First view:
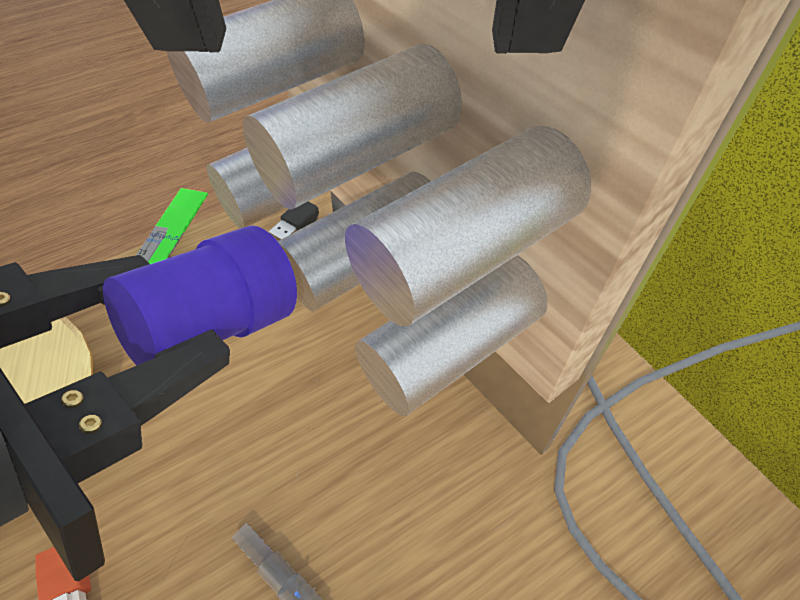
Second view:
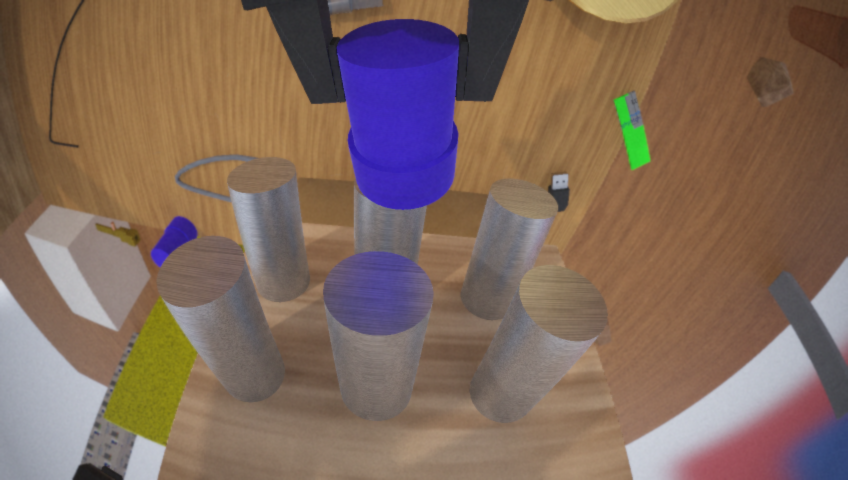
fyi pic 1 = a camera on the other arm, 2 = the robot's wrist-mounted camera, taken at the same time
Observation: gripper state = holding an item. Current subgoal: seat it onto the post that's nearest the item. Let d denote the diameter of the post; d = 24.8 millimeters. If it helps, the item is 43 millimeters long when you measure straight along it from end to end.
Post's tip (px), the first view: [294, 277]
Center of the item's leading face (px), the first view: [266, 272]
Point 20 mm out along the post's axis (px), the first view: [237, 309]
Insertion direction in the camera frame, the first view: [0.79, -0.49, 0.38]
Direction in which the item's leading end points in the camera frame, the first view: [0.67, -0.35, 0.66]
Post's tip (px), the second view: [391, 182]
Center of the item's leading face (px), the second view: [405, 170]
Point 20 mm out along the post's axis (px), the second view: [396, 125]
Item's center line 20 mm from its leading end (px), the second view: [401, 119]
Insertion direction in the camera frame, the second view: [-0.12, 0.75, 0.65]
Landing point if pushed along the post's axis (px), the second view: [403, 190]
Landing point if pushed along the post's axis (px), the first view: [285, 262]
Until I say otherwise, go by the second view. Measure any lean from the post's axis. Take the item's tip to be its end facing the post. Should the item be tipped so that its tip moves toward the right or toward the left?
Its tip should move toward the left.
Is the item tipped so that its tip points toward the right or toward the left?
Its tip points toward the right.
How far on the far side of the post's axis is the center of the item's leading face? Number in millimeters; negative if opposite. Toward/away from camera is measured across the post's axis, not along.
-4.0
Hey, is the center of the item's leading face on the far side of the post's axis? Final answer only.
No
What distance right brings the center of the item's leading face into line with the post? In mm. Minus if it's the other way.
-3.8
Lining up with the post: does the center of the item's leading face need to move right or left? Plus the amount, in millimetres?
3.8 mm left
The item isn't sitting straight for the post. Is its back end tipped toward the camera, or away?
Toward
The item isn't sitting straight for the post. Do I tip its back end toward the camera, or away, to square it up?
Away
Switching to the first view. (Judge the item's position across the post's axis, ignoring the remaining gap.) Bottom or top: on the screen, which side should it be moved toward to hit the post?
bottom
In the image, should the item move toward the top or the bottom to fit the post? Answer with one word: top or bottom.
bottom
